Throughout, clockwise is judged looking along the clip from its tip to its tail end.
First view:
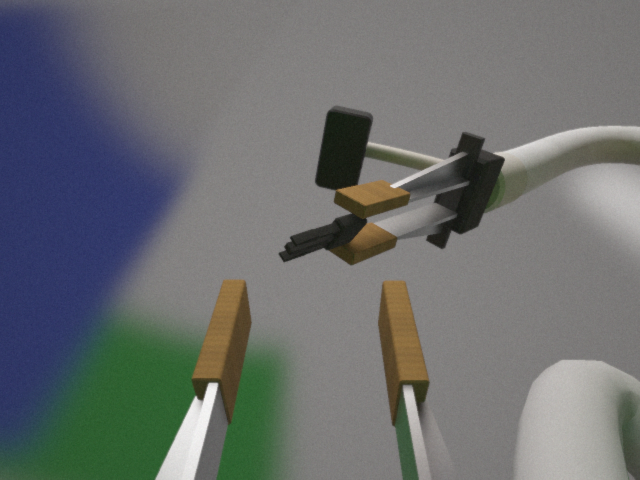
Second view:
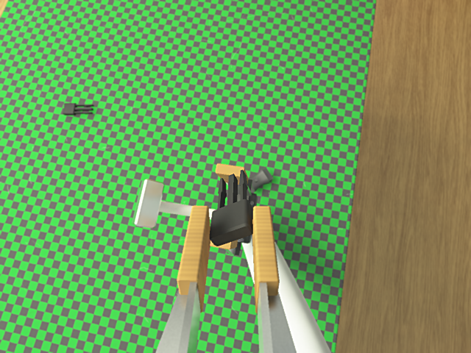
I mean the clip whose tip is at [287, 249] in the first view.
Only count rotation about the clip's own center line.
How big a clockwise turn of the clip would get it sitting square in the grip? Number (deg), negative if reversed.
-26
